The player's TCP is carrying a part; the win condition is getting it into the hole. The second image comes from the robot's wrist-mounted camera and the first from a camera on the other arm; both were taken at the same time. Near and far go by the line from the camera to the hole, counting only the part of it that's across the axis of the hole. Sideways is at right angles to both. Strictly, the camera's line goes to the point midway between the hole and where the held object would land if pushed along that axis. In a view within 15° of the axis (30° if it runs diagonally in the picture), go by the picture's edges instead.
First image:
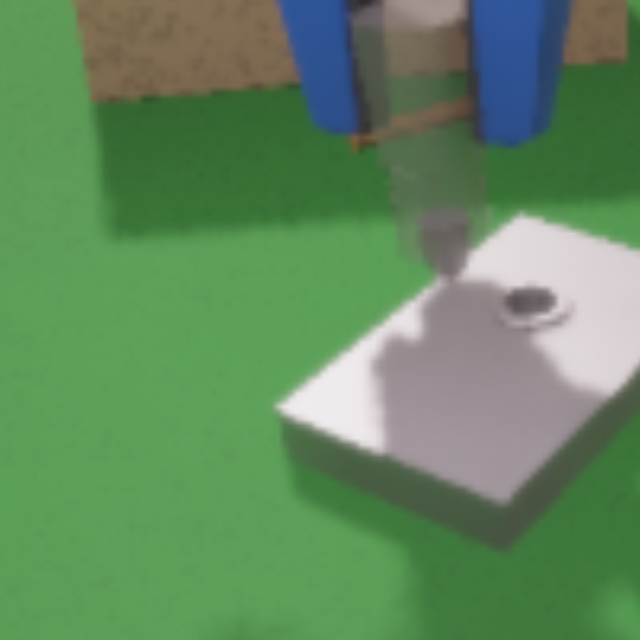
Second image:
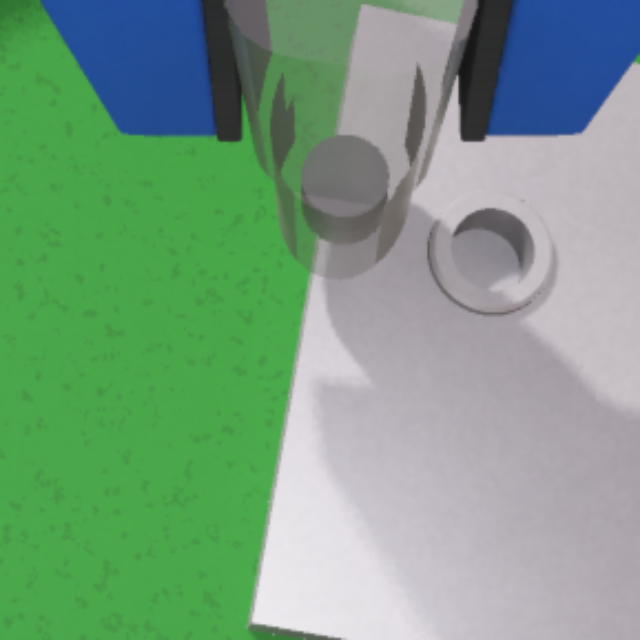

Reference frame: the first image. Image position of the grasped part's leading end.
(449,271)

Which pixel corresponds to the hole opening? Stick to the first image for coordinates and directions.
(530,300)

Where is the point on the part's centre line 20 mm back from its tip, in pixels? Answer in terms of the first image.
(432,138)

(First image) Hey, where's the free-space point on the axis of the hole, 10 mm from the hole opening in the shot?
(529,237)

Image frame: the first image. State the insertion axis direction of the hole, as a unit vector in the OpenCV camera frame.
[0.06, 0.83, 0.56]

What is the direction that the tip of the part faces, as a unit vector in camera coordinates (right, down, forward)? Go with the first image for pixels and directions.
[0.12, 0.87, 0.47]

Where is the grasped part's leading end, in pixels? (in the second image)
(342,218)

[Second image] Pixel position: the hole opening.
(493,249)

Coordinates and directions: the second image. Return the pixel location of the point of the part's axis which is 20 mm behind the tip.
(349,100)

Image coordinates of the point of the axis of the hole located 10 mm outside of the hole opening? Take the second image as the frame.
(522,206)

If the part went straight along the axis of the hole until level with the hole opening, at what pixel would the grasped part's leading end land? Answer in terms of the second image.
(342,220)

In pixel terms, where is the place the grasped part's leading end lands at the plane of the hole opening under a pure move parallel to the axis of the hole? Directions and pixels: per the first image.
(449,274)

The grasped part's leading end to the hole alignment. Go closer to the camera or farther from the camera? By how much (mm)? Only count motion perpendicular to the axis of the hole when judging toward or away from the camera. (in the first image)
7.5 mm closer

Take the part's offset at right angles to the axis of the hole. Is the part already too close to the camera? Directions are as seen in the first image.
No

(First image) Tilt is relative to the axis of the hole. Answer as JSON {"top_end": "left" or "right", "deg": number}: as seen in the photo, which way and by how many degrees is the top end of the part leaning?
{"top_end": "left", "deg": 4}

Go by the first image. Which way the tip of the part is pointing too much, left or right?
It points too much to the right.

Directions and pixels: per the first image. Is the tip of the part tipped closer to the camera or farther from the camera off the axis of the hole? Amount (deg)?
6° closer

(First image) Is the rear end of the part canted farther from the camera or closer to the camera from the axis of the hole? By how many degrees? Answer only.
6° farther

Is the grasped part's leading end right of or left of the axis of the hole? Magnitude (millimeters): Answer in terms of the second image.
12.7 mm left

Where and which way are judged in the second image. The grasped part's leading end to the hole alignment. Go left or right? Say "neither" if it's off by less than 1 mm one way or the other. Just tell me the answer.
right

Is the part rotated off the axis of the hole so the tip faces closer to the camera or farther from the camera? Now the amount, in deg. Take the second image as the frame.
0°
